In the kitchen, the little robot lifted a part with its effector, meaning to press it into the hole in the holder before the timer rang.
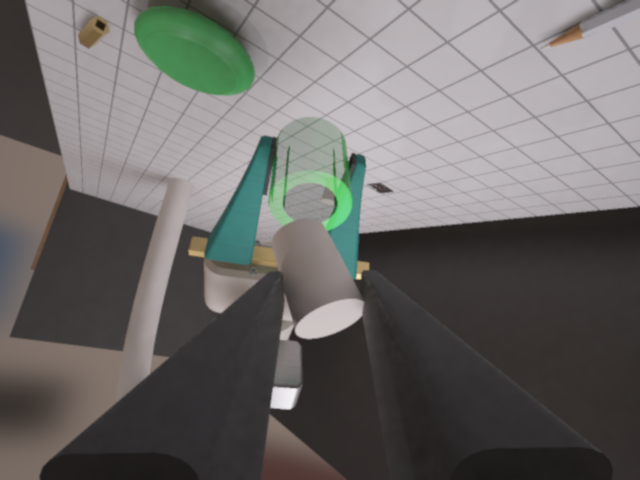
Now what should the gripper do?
Tilt the part's rear end 19 deg to the left and 5 deg toward the viewer, pivoting on its tip. Move the part 4.0 mm to the right and 2.7 mm away from the viewer. Then push it straight in.
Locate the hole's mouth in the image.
(310, 204)
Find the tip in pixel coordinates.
(298, 237)
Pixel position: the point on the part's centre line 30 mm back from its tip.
(327, 310)
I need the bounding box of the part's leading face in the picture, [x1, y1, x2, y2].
[271, 218, 324, 254]
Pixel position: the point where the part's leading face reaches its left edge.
(271, 244)
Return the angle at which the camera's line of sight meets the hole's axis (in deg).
42 deg
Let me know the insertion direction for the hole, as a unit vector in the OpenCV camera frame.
[-0.01, -0.74, 0.67]
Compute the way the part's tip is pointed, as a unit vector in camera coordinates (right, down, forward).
[-0.33, -0.76, 0.56]
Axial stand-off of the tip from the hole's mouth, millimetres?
20.6 mm
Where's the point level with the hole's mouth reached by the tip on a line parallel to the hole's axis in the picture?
(300, 199)
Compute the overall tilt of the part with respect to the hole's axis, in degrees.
20 deg
